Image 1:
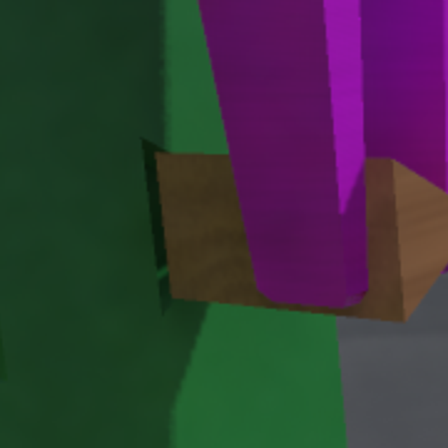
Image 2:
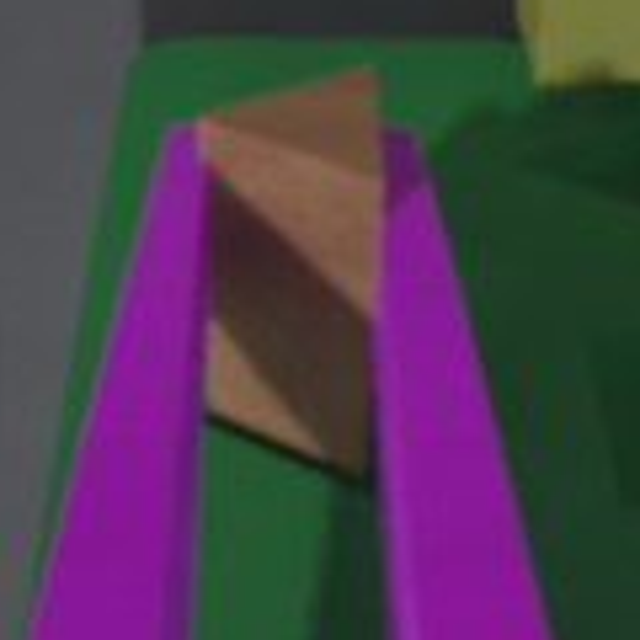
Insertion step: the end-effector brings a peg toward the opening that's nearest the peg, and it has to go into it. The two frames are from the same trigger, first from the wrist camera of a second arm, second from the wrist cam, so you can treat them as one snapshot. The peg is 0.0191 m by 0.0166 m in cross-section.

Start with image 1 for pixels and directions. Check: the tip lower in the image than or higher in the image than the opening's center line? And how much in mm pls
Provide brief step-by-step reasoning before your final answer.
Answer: Tip at (193, 218), opening at (188, 218)
Gap along the axis ≈ 1.1 mm
Pushed straight in, it lands at (187, 217)
Its miss has a component of 0.2 px toward the top of the picture
Scale that way ≈ 7.57 px/mm
Offset = 0.2 / 7.57 = 0.0 mm
Answer: 0.0 mm

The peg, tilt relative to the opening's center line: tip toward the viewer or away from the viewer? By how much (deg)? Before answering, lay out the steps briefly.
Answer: If it were straight, the peg would be seen about 45° from end-on
It's seen about 45° from end-on
Its back end leans 45 - 45 = 0°
Answer: 0°

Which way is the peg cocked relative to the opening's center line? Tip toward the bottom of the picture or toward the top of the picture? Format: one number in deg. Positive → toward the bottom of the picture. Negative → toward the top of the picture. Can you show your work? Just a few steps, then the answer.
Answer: Tip at (193, 218)
30 mm back along its center line: (369, 229)
If it were straight, that would be at (369, 227)
The difference has a component of 1.6 px toward the bottom of the picture
At about 8.34 px/mm, that's 1.6 / 8.34 = 0.2 mm
Its back end leans asin(0.2 / 30) = 0° that way
Answer: 0
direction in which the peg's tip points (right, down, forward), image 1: [-0.76, -0.10, 0.64]
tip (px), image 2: (310, 409)
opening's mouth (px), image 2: (308, 415)
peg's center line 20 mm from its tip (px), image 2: (313, 273)
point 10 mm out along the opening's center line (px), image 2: (309, 352)
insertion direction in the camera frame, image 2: [-0.02, 0.83, 0.56]
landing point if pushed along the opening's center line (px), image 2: (310, 416)

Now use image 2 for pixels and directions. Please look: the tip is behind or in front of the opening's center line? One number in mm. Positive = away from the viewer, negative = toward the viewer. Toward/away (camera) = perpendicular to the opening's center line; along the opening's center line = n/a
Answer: -0.1

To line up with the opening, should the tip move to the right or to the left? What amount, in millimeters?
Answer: left, 0.2 mm

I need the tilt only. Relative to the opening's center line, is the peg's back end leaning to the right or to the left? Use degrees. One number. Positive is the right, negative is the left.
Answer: 0
